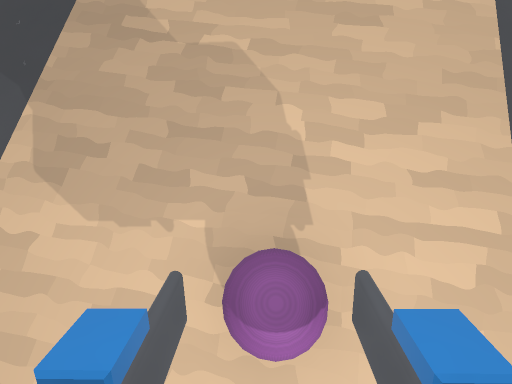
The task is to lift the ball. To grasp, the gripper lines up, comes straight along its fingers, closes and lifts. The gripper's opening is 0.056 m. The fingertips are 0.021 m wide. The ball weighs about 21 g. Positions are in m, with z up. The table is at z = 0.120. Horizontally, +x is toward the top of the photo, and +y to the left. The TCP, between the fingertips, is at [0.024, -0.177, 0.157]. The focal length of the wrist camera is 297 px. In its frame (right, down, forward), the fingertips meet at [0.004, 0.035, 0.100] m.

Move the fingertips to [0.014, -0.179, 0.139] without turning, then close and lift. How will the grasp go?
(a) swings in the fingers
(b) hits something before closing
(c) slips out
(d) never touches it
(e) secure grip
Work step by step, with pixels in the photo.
Open fingertips: [203, 321] and [348, 322]
Their height above the table: 0.019 m
Way in: clear.
The fingers overlap it by 0.017 m from their tips.
Width at the pads: 0.038 m
Once gripped, the pads press on it about 15° from head-on.
Weight: about 21 g
Center of mass: [274, 301]
The pads can hold that.
Answer: e
